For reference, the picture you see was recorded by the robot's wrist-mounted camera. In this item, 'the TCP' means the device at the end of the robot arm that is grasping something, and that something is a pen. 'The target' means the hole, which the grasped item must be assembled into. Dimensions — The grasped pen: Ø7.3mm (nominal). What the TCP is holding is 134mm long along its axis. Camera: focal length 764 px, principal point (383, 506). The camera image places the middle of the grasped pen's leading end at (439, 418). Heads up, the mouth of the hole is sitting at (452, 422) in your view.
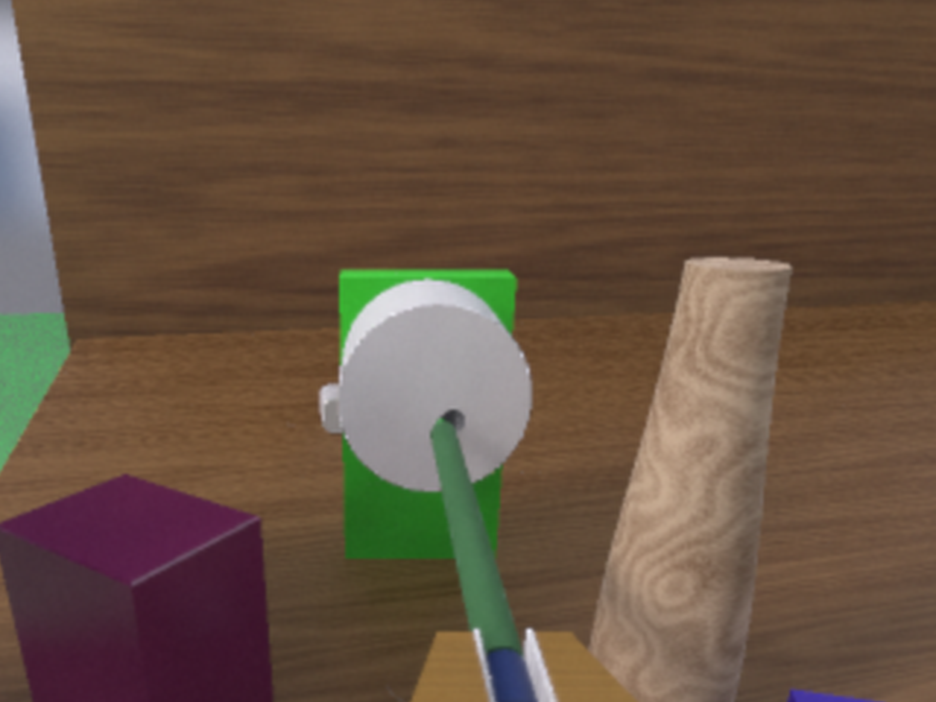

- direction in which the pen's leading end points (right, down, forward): [-0.01, -0.42, 0.91]
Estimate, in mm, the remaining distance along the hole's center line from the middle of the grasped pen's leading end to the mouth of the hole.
Hard to tell at this size: roughly 0 to 21 mm. A closer look would help.
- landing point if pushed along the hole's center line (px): (438, 415)
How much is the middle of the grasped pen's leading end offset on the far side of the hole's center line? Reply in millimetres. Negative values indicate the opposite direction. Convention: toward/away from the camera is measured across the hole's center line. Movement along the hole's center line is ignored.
-3.1
